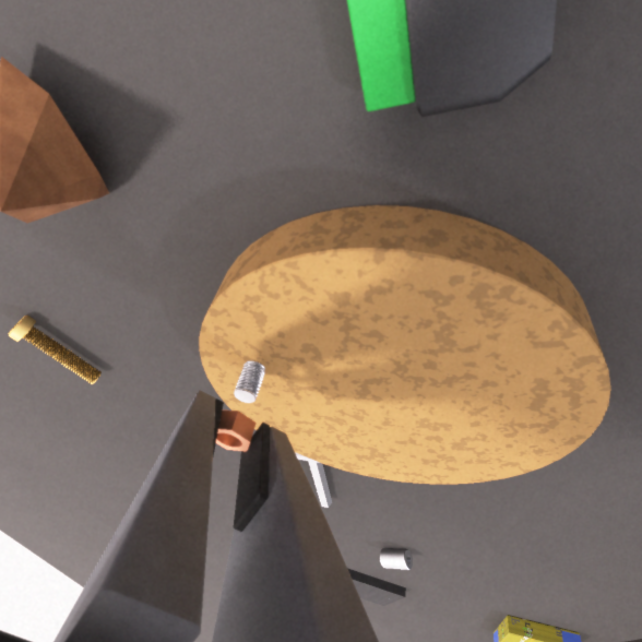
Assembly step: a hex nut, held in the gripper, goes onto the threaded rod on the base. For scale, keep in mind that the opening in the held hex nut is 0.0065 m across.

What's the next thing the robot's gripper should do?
It's lined up and straight, so push it straight on.
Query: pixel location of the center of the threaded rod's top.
(244, 396)
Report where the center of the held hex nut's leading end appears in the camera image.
(235, 420)
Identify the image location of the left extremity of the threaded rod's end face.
(233, 392)
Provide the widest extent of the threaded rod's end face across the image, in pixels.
23 px
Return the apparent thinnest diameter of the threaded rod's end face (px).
11 px
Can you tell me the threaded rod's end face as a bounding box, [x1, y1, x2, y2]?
[233, 390, 255, 403]
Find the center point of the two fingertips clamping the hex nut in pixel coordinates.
(232, 426)
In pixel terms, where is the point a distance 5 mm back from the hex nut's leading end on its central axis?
(229, 439)
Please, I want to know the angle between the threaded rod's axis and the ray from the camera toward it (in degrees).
61.7°
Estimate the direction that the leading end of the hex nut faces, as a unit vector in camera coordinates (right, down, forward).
[0.25, -0.68, 0.69]
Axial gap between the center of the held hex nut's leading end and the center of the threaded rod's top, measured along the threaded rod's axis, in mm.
6.8 mm
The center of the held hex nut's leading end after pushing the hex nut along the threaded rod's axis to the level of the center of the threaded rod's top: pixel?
(244, 396)
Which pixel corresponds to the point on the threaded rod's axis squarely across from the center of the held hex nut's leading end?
(236, 420)
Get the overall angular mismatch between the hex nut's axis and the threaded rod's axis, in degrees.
0.2°
